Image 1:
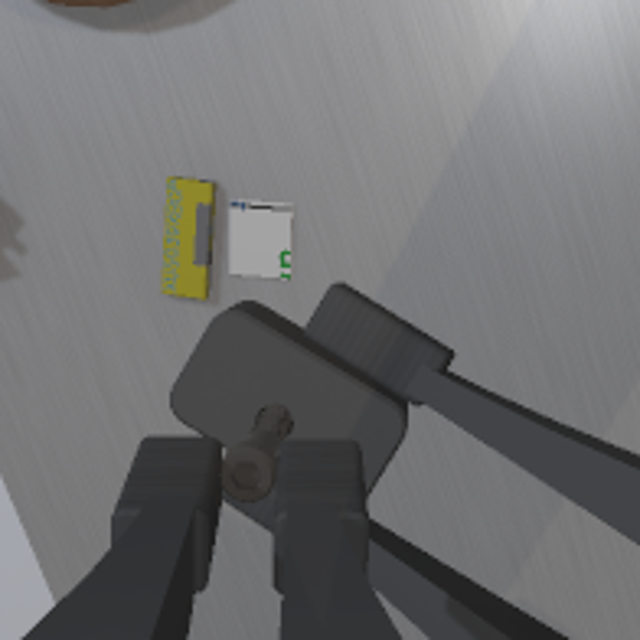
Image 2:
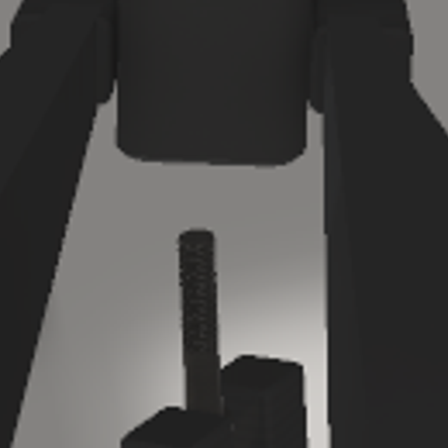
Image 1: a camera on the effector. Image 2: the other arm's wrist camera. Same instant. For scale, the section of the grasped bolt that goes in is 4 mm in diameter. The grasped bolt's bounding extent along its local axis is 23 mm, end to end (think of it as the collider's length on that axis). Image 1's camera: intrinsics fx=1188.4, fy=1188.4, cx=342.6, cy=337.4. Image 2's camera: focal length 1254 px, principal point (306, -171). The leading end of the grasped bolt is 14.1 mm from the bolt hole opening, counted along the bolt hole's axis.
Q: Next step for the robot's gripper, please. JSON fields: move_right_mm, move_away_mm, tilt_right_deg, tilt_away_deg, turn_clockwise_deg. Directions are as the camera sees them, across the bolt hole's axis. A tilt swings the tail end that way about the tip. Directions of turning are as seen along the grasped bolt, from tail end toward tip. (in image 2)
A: {"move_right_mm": 4.0, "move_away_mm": -0.2, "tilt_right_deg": -4, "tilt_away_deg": 2, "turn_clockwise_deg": 0}

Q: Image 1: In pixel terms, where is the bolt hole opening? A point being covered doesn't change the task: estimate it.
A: (274, 423)

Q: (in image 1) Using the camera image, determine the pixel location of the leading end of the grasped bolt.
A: (276, 418)

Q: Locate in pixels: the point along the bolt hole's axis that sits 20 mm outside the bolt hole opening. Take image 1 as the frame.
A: (254, 455)

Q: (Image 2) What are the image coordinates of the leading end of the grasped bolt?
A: (196, 236)

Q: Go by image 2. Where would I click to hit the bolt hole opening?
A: (238, 107)

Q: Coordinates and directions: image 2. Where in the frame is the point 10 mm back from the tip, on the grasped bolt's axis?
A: (200, 327)

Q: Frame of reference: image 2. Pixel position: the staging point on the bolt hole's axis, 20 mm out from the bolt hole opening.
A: (231, 291)

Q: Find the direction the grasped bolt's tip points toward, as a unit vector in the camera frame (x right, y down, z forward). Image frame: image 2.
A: [-0.03, -1.00, -0.09]

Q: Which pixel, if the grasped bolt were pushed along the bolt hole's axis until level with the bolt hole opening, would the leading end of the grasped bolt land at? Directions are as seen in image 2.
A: (200, 106)

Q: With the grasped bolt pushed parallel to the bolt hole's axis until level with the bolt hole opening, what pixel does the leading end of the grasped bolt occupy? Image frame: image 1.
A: (288, 399)
